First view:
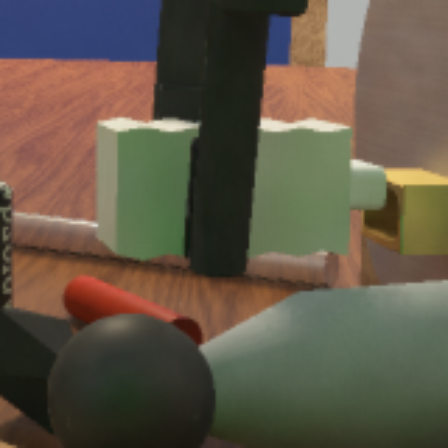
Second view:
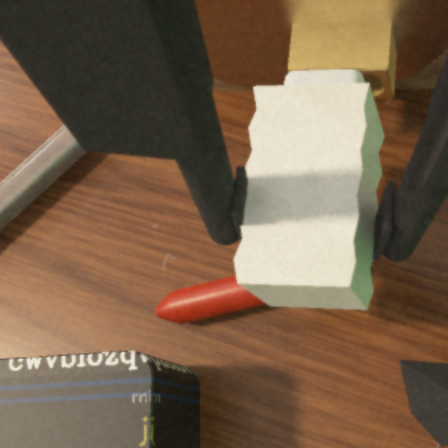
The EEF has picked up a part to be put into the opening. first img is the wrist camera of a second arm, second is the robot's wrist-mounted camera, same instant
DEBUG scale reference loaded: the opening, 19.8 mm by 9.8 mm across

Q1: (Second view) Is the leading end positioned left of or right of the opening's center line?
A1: left
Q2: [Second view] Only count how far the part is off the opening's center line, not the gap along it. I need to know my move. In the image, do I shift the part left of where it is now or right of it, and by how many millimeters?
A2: Right of it, 3.9 mm
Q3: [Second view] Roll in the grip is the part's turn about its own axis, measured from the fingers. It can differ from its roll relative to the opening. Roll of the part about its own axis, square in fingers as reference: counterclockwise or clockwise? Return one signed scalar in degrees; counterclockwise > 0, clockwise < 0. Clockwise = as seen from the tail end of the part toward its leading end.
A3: 15
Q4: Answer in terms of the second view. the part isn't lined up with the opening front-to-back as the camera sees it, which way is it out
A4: forward, toward the camera
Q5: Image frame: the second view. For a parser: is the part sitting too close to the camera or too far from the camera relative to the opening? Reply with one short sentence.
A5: It is too close to the camera.
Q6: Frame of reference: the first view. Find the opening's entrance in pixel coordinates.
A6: x=380, y=210
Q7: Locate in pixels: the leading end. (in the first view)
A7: x=370, y=184
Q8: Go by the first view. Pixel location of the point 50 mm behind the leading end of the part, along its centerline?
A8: x=116, y=186
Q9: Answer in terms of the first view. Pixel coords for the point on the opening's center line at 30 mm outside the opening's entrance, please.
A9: x=229, y=212
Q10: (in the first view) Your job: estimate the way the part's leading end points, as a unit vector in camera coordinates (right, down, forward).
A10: [0.94, 0.00, 0.35]
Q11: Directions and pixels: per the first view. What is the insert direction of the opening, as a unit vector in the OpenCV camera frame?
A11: [0.94, 0.00, 0.35]
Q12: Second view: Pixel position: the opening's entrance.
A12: x=342, y=85
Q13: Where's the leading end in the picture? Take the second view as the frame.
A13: x=326, y=79
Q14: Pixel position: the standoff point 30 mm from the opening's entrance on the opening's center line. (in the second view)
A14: x=331, y=204
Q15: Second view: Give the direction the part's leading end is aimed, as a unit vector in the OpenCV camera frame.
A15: [0.07, -0.98, 0.18]
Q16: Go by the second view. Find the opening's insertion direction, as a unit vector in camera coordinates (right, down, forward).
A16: [0.07, -0.98, 0.18]
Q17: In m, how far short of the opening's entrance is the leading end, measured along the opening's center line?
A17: 0.0012 m
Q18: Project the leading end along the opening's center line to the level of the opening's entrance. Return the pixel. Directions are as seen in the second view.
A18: x=326, y=74
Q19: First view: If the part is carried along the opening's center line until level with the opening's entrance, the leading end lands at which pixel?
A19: x=376, y=184
